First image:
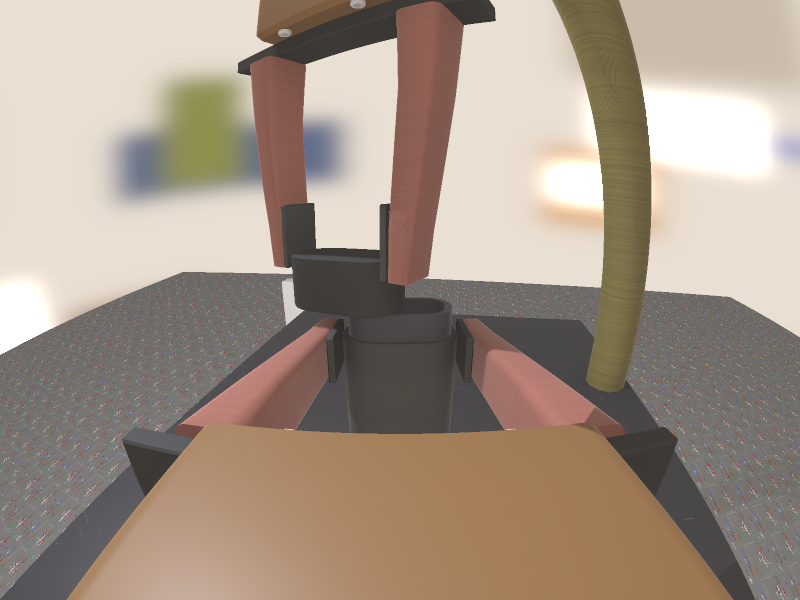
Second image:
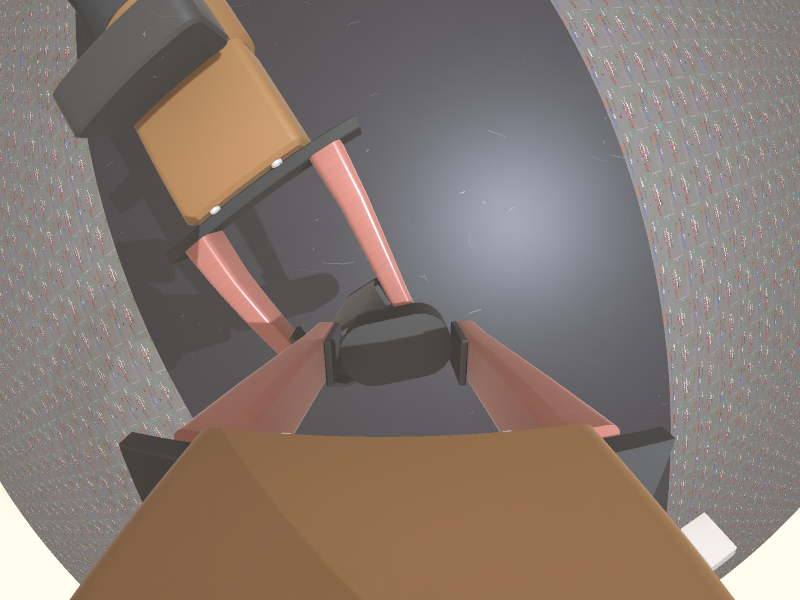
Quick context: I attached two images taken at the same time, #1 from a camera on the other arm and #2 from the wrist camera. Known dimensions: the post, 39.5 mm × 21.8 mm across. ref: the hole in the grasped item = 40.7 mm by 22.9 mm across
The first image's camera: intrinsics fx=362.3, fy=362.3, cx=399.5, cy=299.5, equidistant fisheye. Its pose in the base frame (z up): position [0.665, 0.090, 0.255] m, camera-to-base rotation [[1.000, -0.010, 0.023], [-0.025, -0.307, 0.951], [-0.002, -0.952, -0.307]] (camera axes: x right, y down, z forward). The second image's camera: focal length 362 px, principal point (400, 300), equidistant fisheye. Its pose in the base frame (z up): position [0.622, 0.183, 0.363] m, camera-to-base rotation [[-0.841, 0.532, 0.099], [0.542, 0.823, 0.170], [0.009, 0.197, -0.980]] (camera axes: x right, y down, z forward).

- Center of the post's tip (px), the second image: (356, 355)
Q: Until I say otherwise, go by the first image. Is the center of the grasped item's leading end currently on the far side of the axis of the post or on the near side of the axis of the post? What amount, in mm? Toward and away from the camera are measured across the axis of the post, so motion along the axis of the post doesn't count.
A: Far side, 2.7 mm
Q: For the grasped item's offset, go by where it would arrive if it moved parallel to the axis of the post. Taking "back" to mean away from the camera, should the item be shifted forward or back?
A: forward
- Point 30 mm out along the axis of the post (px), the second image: (348, 384)
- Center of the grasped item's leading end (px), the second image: (395, 335)
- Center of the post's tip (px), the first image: (400, 305)
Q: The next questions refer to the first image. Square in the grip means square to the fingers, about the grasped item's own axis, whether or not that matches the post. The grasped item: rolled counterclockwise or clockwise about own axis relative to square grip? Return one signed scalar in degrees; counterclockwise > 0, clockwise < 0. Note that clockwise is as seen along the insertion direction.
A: +12
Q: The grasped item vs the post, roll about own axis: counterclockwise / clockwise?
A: Clockwise
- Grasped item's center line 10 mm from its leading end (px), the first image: (347, 278)
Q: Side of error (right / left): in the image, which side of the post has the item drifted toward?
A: Left
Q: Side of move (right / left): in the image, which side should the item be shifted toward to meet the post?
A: Right
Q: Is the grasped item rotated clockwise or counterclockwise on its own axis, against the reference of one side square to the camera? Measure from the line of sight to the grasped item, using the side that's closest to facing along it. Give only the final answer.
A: Clockwise
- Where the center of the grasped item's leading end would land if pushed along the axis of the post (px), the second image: (395, 335)
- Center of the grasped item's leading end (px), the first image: (348, 304)
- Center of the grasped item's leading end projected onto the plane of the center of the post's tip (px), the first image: (348, 304)
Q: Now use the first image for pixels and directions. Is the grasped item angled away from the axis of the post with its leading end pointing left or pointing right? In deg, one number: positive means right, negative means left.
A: 0
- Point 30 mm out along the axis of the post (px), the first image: (400, 226)
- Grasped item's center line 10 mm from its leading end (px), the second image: (395, 343)
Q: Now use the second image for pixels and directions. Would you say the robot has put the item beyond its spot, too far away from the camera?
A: No
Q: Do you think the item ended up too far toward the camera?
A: Yes
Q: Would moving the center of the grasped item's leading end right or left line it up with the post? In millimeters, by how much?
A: Left, 15.9 mm
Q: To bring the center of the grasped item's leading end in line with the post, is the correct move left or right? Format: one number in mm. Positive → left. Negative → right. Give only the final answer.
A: +15.9
